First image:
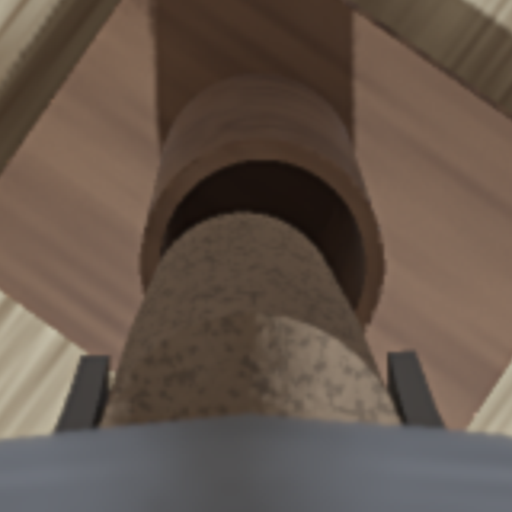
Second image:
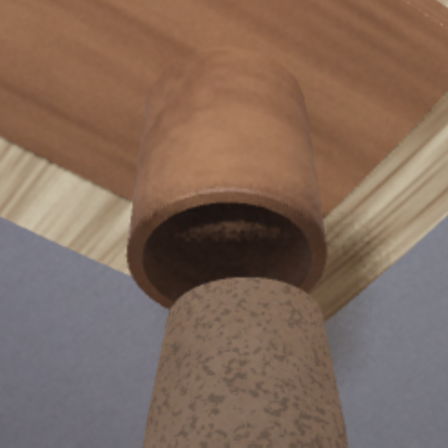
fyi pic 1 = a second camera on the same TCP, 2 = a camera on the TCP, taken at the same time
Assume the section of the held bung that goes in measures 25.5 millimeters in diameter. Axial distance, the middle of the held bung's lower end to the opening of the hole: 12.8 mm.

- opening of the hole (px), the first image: (262, 264)
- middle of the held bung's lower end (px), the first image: (242, 312)
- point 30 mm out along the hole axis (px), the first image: (267, 379)
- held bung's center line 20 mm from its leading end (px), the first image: (246, 392)
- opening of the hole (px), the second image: (227, 262)
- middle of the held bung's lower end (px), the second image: (245, 325)
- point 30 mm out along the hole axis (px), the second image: (228, 430)
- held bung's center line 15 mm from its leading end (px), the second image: (245, 415)
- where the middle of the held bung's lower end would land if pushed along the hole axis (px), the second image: (243, 260)
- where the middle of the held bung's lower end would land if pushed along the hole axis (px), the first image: (242, 268)

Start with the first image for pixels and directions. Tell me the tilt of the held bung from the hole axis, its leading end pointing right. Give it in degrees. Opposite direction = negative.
-1.1

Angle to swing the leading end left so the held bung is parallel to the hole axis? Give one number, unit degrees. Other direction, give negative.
-1.1

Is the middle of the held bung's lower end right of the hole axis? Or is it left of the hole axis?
left

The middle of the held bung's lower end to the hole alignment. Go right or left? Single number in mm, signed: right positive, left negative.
2.5

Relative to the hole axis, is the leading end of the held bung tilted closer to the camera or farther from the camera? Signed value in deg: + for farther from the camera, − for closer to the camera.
1.8

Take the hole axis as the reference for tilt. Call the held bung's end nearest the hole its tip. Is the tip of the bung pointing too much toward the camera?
No

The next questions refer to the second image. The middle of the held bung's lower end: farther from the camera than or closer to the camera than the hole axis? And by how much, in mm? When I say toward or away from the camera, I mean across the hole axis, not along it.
closer, 0.5 mm

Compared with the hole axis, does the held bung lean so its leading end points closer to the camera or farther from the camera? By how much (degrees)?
closer, 1.9°

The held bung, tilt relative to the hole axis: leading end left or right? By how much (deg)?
right, 1.0°
